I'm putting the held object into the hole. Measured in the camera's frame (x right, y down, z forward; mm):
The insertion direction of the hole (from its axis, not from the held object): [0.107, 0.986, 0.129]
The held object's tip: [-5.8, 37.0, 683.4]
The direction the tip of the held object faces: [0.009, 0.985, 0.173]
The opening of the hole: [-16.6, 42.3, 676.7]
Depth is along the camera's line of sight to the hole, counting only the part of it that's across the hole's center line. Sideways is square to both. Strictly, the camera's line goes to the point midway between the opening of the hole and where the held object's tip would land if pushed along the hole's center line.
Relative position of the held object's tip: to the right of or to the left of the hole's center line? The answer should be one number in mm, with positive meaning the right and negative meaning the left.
11.5
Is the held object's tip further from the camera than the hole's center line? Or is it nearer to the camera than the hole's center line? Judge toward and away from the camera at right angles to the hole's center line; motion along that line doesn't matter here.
further
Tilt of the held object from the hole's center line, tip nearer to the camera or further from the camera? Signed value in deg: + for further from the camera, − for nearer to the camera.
3
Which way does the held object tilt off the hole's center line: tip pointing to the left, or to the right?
left
